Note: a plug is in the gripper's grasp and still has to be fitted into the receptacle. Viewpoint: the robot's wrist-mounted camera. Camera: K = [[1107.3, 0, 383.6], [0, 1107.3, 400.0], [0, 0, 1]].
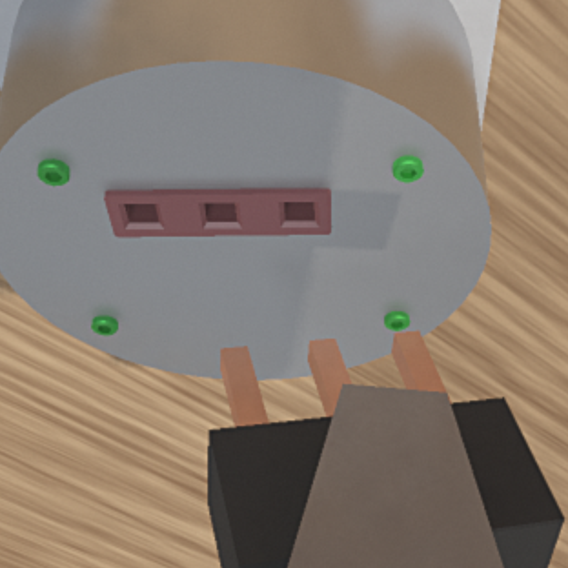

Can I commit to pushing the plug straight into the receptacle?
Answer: Not yet. Tilt the plug's back end 12° left and 16° to the far side, pivoting on its leading end. Twist it 7° counterclockwise, as seen from its back end. Move the plug 14.7 mm left and 6.8 mm to the far side. Then guide it straight in.
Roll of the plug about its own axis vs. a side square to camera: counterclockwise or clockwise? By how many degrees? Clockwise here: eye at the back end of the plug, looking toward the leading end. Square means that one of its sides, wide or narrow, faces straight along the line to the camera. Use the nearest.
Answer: 19° clockwise
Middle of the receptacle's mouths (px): [220, 215]
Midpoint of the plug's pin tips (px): [321, 349]
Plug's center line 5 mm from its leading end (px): [329, 373]
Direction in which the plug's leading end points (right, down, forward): [-0.27, -0.68, 0.68]
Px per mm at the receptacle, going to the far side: 4.2
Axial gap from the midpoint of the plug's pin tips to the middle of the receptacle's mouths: 28.3 mm
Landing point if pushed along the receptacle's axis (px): [319, 189]
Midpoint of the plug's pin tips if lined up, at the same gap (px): [213, 373]
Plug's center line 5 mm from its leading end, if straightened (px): [321, 380]
